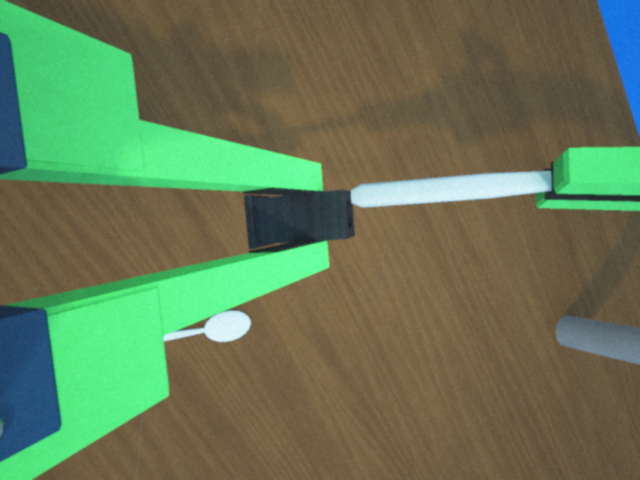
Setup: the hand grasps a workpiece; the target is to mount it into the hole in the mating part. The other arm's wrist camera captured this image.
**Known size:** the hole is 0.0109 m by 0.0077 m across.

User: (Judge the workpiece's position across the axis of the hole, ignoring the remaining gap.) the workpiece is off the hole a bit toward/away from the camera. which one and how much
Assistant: away, 5 mm
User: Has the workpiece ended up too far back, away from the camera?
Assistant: Yes
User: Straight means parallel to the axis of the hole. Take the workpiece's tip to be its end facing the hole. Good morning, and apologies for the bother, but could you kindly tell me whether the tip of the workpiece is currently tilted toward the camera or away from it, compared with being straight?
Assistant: Toward
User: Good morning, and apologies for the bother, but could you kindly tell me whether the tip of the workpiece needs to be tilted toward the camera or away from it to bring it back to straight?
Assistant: Away
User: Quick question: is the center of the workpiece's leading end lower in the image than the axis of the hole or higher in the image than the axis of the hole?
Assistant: higher
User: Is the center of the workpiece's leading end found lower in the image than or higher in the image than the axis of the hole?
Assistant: higher
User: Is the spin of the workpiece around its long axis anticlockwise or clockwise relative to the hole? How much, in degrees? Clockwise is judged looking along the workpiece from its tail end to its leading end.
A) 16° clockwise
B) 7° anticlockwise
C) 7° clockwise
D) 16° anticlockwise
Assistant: A
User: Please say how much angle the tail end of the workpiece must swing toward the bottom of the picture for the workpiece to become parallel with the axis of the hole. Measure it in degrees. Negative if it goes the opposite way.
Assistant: -1
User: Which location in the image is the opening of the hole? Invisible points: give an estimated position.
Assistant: (349, 214)
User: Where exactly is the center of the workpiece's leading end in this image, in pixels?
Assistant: (351, 196)
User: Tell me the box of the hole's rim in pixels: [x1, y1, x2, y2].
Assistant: [346, 199, 352, 228]
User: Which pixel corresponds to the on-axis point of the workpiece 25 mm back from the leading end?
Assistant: (418, 191)
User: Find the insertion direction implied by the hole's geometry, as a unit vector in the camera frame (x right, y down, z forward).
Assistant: [-0.95, 0.06, 0.30]
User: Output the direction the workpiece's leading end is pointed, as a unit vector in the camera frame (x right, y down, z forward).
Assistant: [-0.98, 0.06, 0.18]
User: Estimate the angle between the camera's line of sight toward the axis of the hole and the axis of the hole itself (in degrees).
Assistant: 77
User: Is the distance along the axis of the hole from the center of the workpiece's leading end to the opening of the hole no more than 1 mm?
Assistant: yes
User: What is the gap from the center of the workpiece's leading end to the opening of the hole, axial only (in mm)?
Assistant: 0
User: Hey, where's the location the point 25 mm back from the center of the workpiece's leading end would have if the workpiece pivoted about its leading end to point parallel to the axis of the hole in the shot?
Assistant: (418, 190)
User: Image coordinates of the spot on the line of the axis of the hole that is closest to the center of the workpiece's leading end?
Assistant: (350, 213)
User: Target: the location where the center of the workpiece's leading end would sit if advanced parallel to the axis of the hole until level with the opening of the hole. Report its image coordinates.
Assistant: (350, 196)
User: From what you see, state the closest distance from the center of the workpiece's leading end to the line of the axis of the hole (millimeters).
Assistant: 8
